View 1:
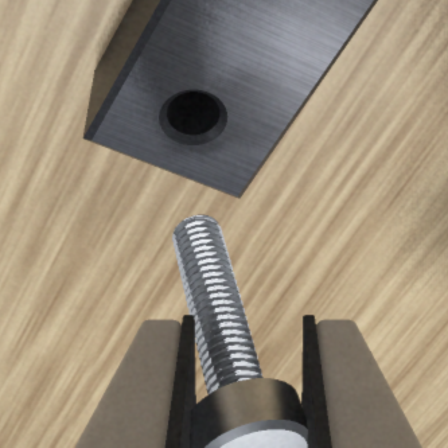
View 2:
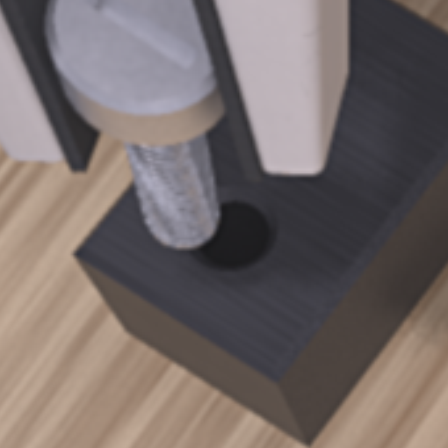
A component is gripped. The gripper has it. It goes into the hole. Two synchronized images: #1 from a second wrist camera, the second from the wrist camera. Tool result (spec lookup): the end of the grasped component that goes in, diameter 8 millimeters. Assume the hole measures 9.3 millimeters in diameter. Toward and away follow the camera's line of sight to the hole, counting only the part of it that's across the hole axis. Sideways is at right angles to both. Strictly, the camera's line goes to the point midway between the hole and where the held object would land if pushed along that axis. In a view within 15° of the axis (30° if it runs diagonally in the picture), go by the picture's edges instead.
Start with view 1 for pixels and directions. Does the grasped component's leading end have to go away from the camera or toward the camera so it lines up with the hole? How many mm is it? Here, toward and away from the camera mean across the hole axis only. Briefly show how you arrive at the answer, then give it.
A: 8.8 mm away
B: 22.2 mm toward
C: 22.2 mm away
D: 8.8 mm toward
View 1: tip at (196, 230), hole at (193, 118)
View 2: tip at (181, 215), hole at (230, 228)
Let g be the gap along the axis, d the offset away from view 1's camera, and s the offset to the right in view 1
s ≈ 0.2 mm
In view 1 it looks 17.9 mm out along the axis: 0.58 g + 0.81 d = 17.9
In view 2 it looks 3.1 mm out along the axis: 0.52 g - 0.73 d - 0.43 s = 3.1
Solving: g = 18.5 mm, d = 8.8 mm
Final answer: D

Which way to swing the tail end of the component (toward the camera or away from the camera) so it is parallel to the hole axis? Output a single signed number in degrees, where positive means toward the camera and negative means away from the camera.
+5
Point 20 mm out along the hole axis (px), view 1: (194, 195)
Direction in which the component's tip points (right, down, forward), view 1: [-0.24, -0.57, 0.79]
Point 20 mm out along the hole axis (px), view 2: (188, 137)
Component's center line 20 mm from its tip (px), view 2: (163, 129)
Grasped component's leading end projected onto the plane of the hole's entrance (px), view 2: (221, 292)
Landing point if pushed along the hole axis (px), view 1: (195, 158)
